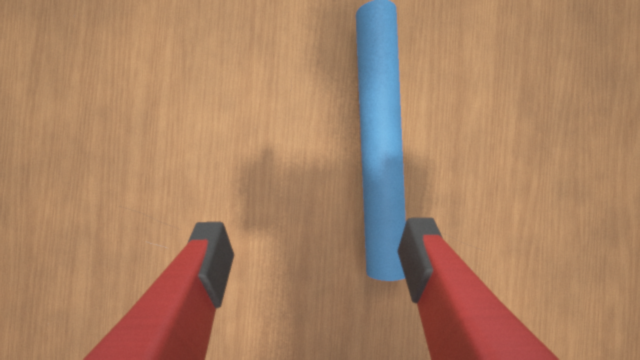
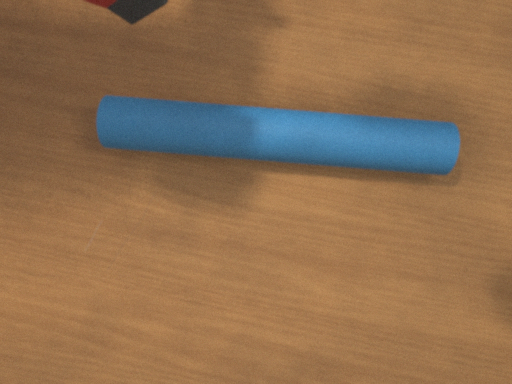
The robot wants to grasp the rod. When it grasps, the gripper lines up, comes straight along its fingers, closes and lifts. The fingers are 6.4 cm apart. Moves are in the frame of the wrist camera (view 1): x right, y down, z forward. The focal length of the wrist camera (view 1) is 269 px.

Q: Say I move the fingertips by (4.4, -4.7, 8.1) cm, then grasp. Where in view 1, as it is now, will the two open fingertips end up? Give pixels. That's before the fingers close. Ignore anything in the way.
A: (335, 143) and (430, 142)

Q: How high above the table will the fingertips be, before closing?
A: 1.4 cm

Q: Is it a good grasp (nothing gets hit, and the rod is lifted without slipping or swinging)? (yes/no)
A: yes
